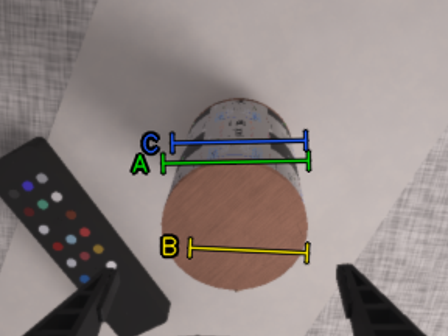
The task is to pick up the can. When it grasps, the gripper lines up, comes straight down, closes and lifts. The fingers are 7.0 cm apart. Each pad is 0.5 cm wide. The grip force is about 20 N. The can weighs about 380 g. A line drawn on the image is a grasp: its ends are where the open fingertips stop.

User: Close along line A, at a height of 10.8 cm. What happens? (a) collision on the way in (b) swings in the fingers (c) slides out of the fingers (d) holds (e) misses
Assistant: c
